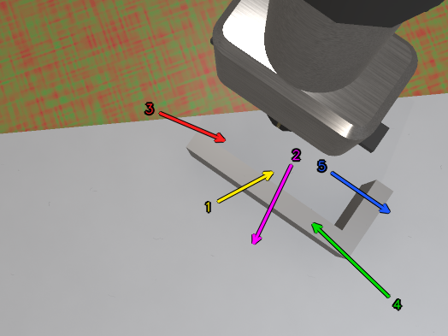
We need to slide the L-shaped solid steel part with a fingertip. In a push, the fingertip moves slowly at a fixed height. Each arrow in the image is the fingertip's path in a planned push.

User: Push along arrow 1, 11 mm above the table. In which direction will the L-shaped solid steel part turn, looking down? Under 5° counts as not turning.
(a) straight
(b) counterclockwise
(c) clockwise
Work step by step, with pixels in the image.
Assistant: The push goes from [218, 201] to [271, 172].
In the image, it goes mostly right.
The center of mass is at [291, 200].
The push's line passes above the center of mass.
Pushing right, above the center of mass, turns it clockwise.
Answer: c
